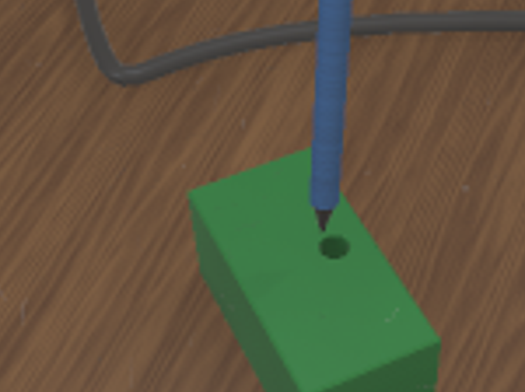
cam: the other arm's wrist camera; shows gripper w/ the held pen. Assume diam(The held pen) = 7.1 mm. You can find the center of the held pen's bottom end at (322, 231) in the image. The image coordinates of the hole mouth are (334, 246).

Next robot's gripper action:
Swing the held pen's rear end 4 degrees left and 13 degrees towards the camera, pivoting on its bottom. Move the held pen 3 mm right and 2 mm away from the camera. Then guide it straight in.
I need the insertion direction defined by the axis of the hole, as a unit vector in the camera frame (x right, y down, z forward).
[0.00, 0.59, 0.80]
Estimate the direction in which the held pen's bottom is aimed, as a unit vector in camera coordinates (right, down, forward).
[-0.07, 0.76, 0.64]
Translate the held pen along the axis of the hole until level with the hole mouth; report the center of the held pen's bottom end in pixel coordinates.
(323, 252)
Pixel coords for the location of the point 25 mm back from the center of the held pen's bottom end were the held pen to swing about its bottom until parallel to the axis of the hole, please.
(320, 161)
